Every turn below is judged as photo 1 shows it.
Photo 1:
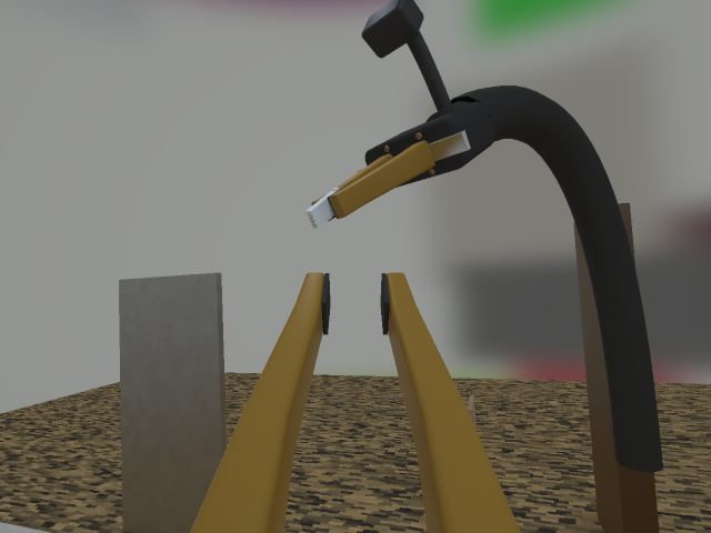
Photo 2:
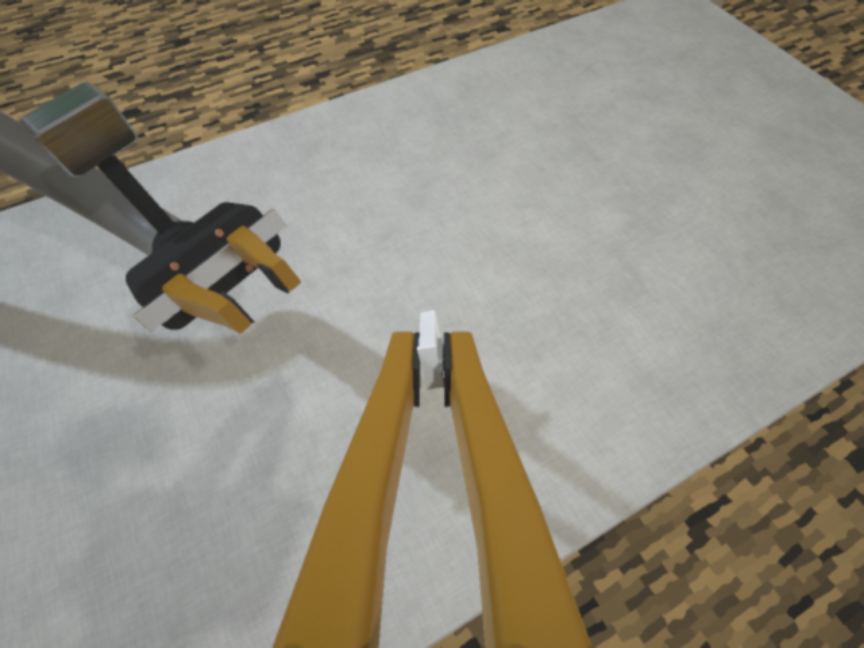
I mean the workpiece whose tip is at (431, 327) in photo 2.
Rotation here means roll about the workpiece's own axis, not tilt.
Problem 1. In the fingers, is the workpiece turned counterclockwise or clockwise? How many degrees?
clockwise, 12°
